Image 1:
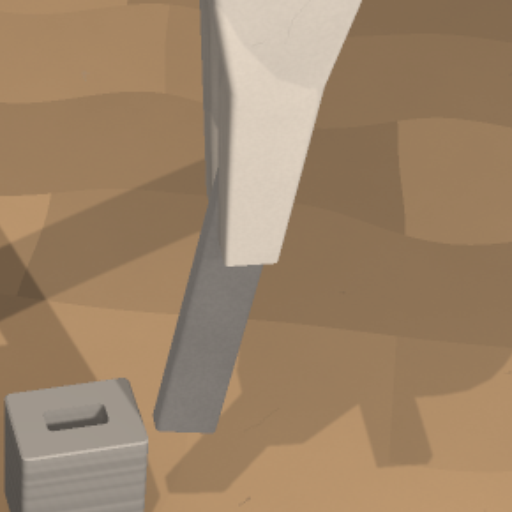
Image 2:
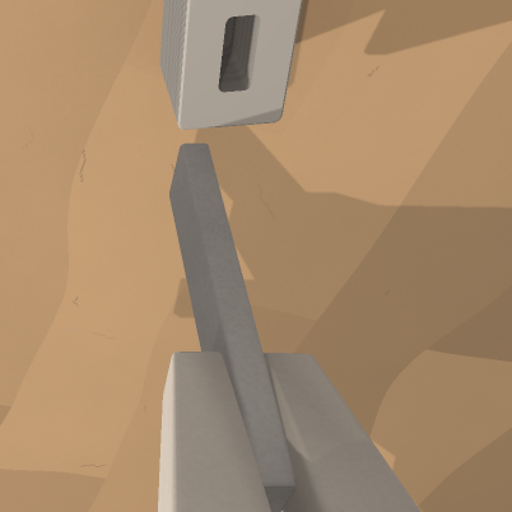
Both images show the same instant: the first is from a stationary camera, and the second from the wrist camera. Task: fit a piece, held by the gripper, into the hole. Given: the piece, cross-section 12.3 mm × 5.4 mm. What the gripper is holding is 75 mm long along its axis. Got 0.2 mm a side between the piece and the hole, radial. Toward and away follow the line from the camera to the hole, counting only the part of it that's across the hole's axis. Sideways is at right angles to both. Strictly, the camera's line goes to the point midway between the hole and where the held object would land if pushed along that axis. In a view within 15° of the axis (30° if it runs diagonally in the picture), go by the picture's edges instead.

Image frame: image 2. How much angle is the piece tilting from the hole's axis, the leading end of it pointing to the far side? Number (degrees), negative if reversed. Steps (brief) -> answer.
If it were straight, the piece would be seen about 30° from end-on
It's seen about 39° from end-on
Its rear end leans 39 - 30 = 9° to the far side, so its leading end points to the near side
Final answer: -9

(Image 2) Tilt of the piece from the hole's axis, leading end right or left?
Right

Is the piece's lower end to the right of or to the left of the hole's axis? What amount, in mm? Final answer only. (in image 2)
Left, 14.9 mm

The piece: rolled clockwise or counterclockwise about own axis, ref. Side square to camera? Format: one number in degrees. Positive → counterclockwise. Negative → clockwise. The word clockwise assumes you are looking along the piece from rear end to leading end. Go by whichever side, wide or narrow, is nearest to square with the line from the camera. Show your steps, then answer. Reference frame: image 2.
Across its leading end, its midline runs from (176, 170) to (200, 170)
Square to the camera, that would run from (176, 174) to (200, 166)
So it's rolled about 22° clockwise
Final answer: -22

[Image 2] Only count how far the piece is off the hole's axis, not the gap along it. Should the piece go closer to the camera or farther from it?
Closer

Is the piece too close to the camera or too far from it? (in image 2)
Too far

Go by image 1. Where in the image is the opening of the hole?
(76, 417)

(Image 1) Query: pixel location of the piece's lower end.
(183, 424)

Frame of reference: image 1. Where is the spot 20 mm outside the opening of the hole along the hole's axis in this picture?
(78, 345)

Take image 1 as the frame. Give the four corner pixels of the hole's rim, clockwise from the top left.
(42, 411), (103, 402), (110, 423), (48, 432)

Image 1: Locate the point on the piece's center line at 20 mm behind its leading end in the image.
(204, 349)

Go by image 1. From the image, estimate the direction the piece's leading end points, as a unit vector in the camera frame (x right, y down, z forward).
[-0.16, 0.72, 0.68]

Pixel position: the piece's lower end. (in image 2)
(188, 170)

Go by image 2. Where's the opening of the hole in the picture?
(238, 54)

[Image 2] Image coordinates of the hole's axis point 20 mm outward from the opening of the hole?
(263, 105)

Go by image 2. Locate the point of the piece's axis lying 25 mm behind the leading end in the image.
(209, 260)

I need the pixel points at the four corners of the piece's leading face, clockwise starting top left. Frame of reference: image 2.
(182, 143), (206, 143), (193, 194), (170, 194)

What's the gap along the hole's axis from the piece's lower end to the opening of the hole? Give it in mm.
1.1 mm

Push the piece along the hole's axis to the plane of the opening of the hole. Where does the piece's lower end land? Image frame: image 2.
(187, 167)

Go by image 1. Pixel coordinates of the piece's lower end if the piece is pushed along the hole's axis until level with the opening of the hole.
(183, 428)

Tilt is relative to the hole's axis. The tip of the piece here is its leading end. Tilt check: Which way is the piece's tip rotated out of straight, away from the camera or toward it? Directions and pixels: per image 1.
The tip is rotated 3° toward the camera.

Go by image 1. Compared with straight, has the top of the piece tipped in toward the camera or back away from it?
It has tipped 3 degrees back away from the camera.

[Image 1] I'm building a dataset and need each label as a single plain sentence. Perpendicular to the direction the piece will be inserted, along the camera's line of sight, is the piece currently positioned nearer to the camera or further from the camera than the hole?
It is positioned nearer to the camera.

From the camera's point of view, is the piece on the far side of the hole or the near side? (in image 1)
The near side
